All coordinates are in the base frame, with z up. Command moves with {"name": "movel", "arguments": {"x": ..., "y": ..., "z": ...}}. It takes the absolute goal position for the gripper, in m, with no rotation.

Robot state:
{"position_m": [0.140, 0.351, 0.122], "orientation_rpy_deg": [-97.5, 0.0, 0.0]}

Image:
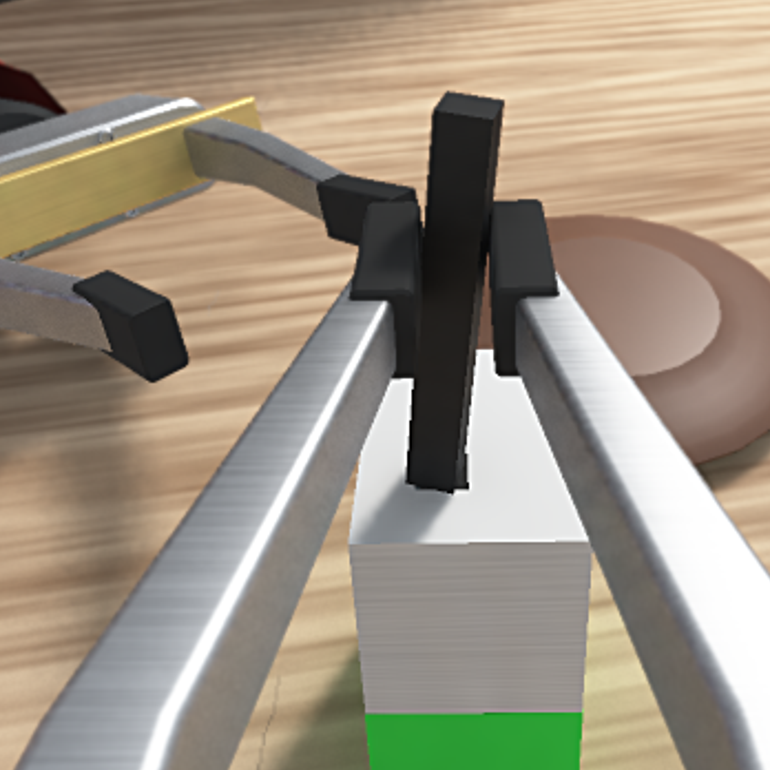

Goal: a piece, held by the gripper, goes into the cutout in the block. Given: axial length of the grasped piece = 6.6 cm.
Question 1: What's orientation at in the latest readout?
[-97.5, 0.0, 0.0]
